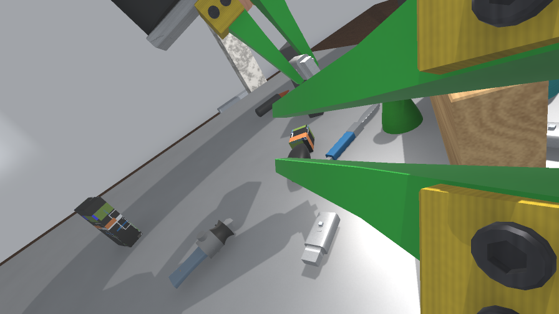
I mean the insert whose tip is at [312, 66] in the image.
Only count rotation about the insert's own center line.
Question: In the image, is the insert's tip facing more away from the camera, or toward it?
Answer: Toward
